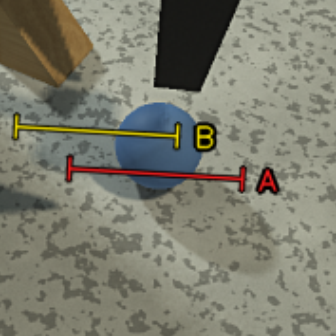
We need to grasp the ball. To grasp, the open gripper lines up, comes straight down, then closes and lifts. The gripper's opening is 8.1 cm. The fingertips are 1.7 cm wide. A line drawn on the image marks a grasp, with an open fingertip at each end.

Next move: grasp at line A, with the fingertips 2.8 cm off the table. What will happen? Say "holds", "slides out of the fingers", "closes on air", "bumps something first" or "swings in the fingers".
slides out of the fingers
